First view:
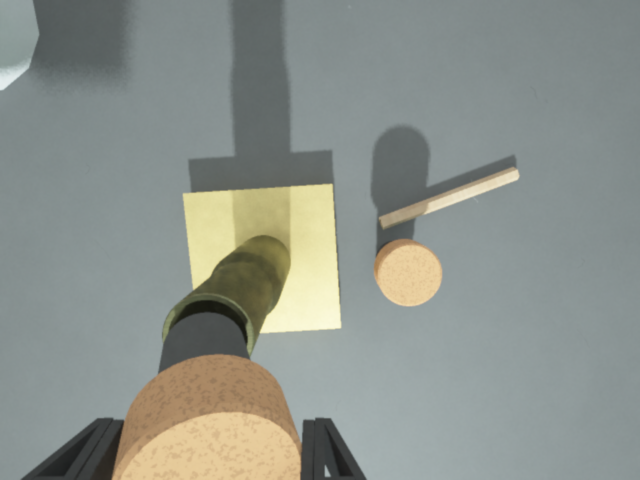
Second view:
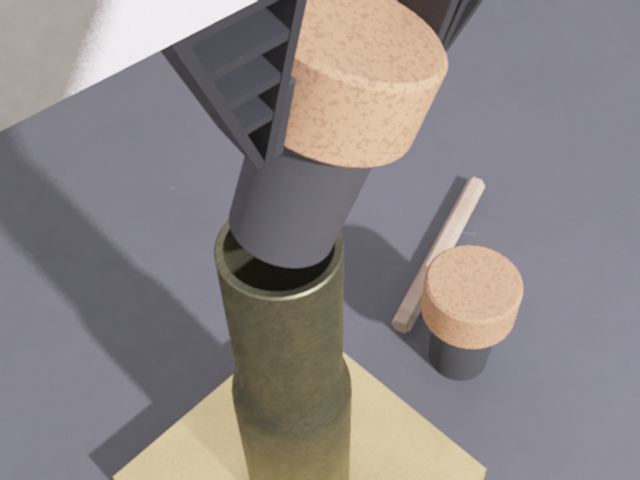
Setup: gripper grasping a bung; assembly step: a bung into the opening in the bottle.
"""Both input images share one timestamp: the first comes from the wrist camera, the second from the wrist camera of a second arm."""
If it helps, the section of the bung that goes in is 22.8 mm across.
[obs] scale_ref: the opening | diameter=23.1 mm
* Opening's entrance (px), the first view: (207, 338)
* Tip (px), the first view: (204, 348)
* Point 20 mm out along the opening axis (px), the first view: (184, 370)
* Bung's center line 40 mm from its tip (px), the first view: (212, 461)
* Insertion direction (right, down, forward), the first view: [0.00, -0.14, 0.99]
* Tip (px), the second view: (281, 227)
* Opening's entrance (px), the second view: (278, 245)
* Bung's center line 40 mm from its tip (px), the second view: (345, 59)
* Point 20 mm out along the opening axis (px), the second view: (272, 177)
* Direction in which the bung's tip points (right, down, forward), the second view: [-0.30, 0.69, 0.66]
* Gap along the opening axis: 0.0058 m
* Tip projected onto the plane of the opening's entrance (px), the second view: (283, 245)
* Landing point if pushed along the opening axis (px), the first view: (210, 340)
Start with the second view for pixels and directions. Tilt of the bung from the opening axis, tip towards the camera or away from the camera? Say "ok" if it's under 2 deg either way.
Towards
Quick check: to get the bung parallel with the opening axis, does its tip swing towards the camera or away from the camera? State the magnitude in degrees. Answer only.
Away, 4 deg
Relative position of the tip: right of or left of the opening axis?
Right
